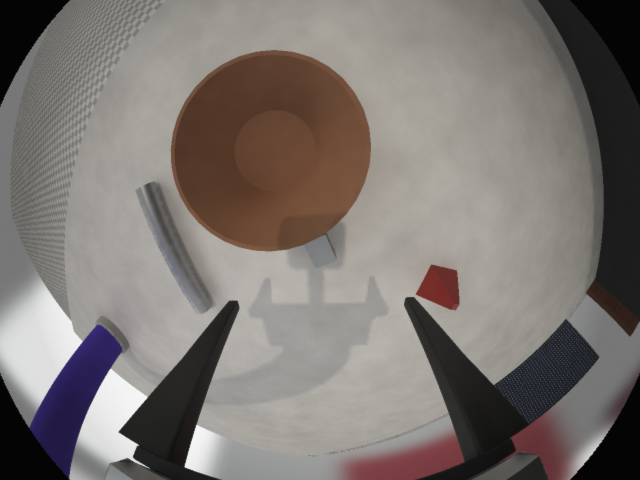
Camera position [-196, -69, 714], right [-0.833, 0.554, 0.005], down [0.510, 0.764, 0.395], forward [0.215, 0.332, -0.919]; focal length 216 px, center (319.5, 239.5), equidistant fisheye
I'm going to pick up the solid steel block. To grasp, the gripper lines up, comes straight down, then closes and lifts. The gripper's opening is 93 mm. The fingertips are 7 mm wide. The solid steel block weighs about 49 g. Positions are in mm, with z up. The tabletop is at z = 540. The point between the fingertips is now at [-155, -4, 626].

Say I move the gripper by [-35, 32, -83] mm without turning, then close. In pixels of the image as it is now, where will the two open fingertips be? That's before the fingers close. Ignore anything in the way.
[320, 250] and [418, 248]

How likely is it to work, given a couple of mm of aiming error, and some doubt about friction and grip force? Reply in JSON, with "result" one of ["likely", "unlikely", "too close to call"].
{"result": "unlikely"}

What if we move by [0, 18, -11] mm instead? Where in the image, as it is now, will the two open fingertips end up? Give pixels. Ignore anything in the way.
[263, 311] and [408, 306]

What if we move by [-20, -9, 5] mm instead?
[251, 283] and [435, 277]

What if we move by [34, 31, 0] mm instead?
[238, 351] and [373, 352]

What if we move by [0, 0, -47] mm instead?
[258, 263] and [383, 261]

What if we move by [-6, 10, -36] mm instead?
[269, 277] and [399, 274]

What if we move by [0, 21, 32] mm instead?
[251, 371] and [433, 361]

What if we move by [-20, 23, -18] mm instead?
[294, 298] and [432, 291]

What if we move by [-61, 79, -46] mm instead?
[379, 297] and [469, 288]
